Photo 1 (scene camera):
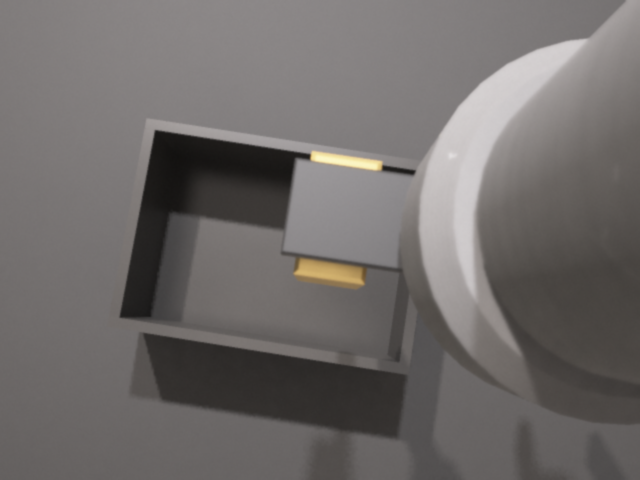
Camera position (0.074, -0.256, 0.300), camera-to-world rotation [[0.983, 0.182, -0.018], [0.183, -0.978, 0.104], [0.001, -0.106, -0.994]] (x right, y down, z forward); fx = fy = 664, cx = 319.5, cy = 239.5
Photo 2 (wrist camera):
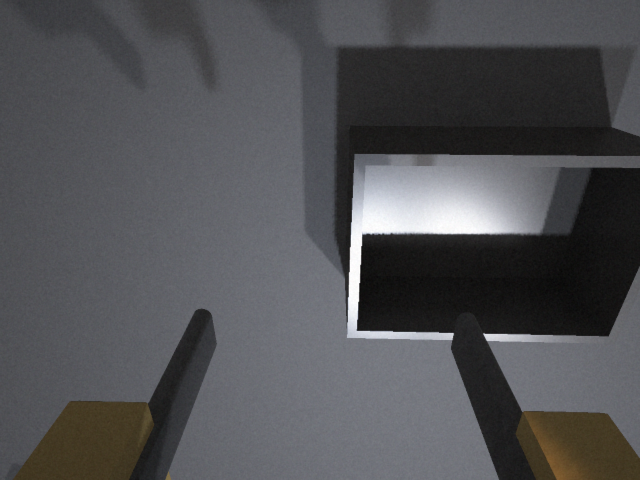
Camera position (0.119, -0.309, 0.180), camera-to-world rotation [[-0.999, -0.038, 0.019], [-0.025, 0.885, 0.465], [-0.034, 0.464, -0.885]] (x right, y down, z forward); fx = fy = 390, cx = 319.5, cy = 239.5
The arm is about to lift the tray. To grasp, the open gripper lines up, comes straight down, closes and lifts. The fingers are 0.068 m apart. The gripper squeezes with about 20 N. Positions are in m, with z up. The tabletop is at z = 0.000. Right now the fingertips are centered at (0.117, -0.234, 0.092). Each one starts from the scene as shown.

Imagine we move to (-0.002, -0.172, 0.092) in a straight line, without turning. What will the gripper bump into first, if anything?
Nothing

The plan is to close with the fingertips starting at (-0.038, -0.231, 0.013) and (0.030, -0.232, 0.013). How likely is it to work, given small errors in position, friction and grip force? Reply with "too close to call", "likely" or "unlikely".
likely

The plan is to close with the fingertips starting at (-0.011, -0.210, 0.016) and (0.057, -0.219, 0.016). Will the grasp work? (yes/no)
yes

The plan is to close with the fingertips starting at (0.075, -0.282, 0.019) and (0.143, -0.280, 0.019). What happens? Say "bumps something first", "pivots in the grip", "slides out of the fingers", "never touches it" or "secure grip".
bumps something first

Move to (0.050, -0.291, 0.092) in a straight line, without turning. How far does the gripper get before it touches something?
All the way

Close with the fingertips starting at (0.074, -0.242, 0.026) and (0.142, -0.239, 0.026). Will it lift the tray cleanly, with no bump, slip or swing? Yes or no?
Yes

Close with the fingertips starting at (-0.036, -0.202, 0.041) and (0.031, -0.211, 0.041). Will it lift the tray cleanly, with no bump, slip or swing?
Yes

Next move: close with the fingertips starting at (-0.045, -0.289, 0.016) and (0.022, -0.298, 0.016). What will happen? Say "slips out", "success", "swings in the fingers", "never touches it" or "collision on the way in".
never touches it

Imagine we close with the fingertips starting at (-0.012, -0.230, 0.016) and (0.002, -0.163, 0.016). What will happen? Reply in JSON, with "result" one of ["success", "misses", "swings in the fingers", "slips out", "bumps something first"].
{"result": "bumps something first"}
